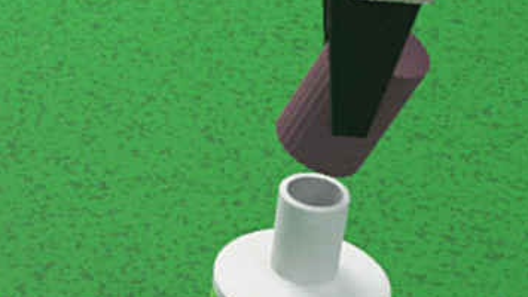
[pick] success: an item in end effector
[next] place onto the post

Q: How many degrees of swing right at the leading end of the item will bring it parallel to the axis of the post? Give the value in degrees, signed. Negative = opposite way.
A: +20
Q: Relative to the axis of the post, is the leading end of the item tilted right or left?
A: Left
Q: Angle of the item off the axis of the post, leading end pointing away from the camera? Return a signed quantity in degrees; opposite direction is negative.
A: +5
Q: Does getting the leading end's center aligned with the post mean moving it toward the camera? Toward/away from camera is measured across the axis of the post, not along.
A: No
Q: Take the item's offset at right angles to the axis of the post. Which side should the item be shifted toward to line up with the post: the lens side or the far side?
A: the far side
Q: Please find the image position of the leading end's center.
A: (317, 143)
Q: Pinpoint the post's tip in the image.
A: (314, 191)
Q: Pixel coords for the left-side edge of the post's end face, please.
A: (280, 185)
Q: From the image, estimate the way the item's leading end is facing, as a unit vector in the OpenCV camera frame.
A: [-0.30, 0.73, 0.61]
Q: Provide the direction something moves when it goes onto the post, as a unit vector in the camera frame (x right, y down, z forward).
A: [0.00, 0.88, 0.47]
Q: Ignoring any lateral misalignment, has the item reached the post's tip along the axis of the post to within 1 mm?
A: No
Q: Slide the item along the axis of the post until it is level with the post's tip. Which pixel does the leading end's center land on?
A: (310, 193)
